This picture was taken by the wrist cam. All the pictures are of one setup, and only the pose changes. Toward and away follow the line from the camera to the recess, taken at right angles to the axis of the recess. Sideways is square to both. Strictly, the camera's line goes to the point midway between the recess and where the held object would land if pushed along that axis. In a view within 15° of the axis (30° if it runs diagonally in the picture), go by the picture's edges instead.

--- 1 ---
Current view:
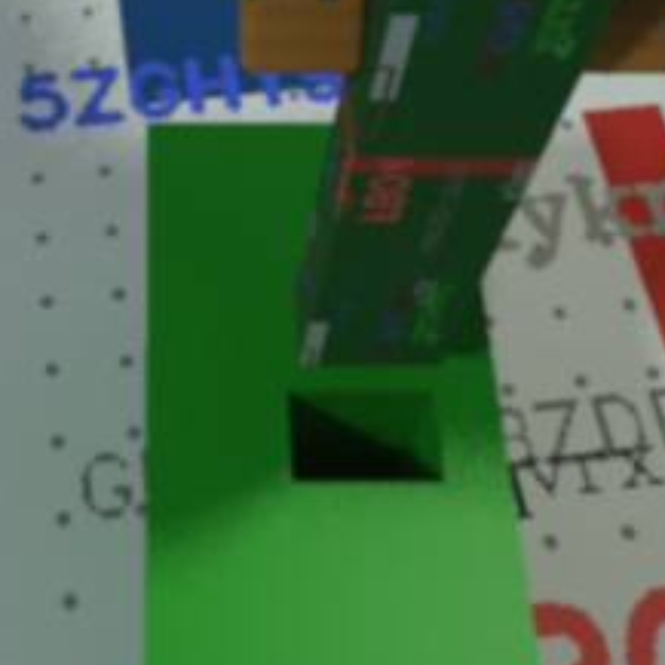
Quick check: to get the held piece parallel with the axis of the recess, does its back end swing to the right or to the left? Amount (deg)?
left, 1 degree

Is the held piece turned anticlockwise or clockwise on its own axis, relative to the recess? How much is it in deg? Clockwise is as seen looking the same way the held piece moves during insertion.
0 degrees

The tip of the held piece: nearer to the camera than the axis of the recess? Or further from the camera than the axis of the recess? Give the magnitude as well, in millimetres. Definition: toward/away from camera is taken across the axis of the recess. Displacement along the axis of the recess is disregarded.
further, 9.2 mm

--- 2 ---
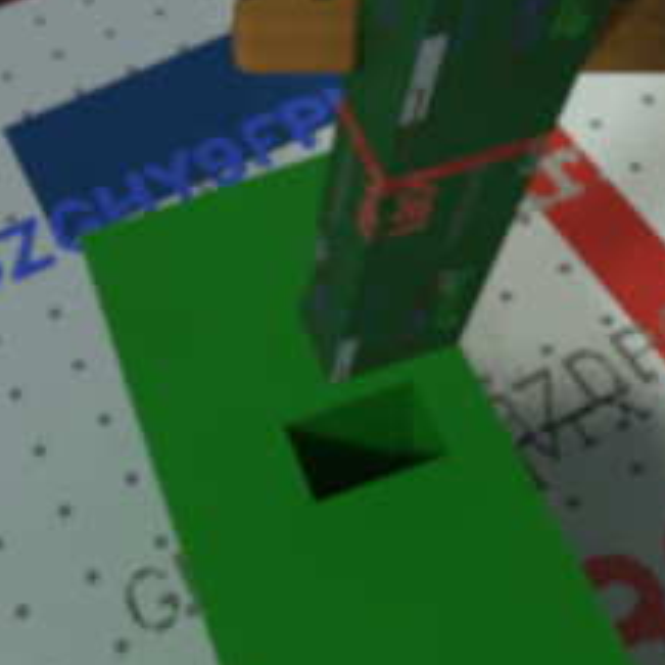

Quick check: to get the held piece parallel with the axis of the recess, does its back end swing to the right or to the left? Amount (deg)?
left, 8 degrees

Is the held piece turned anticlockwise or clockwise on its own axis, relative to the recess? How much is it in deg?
anticlockwise, 1 degree

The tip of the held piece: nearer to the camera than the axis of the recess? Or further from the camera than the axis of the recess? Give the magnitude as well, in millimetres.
further, 5.7 mm

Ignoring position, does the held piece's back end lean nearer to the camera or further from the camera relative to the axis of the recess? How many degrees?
nearer, 6 degrees

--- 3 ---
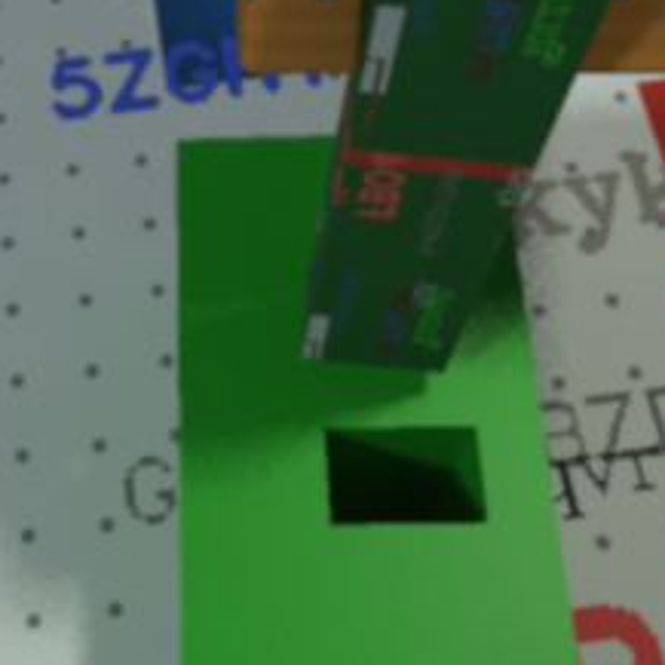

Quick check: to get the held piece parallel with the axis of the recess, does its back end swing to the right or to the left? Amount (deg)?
left, 1 degree

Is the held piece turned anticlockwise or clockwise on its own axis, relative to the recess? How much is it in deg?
clockwise, 7 degrees

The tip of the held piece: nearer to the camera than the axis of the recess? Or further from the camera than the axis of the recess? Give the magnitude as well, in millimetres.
further, 13.2 mm

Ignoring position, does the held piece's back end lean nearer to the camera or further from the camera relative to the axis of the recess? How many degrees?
further, 6 degrees
